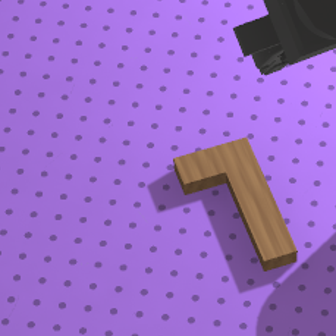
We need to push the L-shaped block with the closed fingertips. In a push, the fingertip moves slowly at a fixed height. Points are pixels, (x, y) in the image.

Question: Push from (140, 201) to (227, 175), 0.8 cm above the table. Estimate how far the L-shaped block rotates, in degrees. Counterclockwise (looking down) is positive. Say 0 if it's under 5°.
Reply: -26
